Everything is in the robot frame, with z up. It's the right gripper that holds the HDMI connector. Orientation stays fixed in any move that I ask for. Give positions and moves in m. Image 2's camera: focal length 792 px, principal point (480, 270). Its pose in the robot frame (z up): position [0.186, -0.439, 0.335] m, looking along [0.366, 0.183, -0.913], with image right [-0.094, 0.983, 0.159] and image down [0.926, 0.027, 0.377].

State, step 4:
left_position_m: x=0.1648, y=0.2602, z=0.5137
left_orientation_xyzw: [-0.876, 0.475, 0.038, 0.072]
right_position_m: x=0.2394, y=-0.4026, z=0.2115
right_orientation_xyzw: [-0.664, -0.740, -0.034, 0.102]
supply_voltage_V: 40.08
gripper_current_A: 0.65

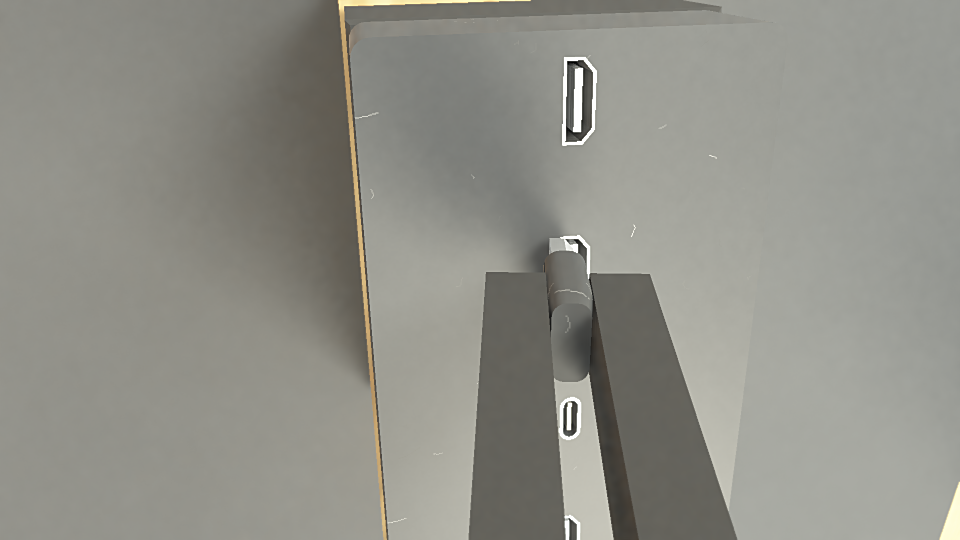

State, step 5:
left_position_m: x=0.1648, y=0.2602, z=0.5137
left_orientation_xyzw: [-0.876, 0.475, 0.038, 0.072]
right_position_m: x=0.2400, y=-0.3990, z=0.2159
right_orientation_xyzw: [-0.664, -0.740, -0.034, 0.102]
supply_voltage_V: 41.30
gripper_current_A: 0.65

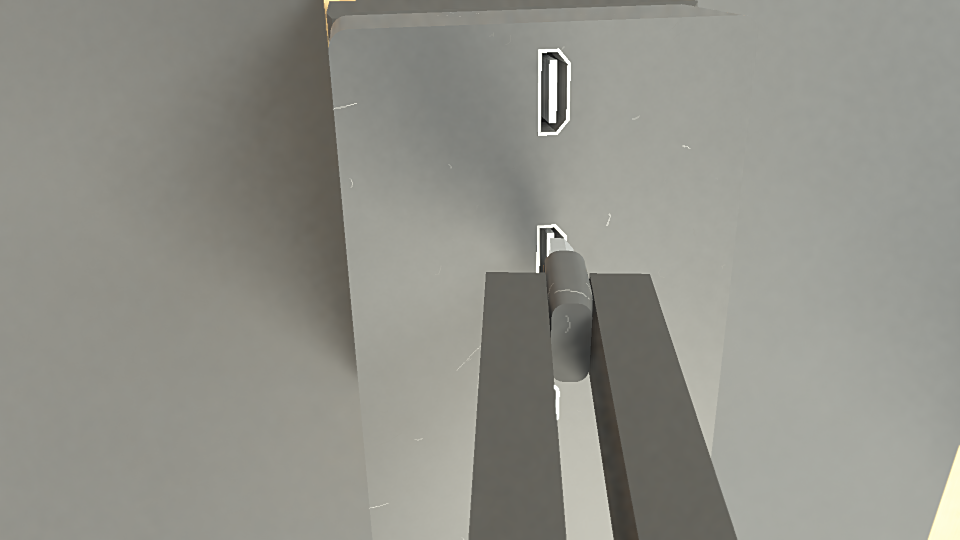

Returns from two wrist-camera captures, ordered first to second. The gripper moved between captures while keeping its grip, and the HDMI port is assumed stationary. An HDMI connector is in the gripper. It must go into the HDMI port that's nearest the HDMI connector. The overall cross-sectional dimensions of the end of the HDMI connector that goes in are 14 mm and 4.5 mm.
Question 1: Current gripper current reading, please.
0.65 A
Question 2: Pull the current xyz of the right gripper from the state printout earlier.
x=0.2400, y=-0.3990, z=0.2159
